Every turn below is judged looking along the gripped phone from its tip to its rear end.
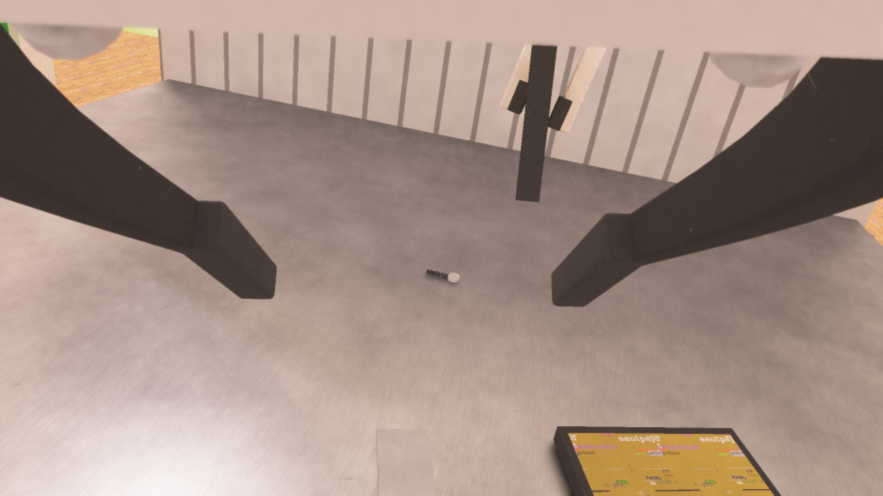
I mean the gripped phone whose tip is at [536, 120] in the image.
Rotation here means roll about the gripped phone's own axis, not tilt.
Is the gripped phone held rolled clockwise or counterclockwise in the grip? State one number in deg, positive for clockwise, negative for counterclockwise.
-17
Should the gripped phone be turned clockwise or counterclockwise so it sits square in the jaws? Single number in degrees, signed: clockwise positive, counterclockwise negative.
17
